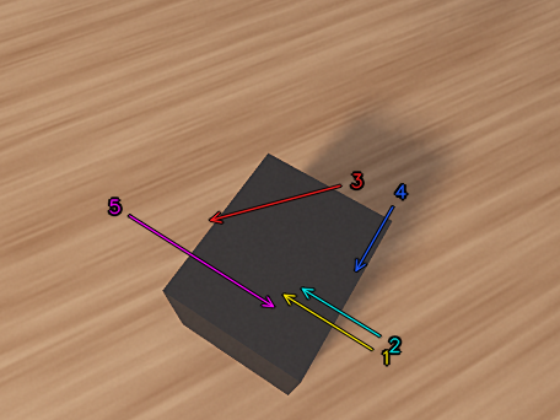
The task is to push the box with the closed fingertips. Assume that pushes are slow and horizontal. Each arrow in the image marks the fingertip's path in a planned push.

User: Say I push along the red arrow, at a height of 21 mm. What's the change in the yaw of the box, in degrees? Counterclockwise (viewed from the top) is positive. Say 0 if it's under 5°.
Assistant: 40
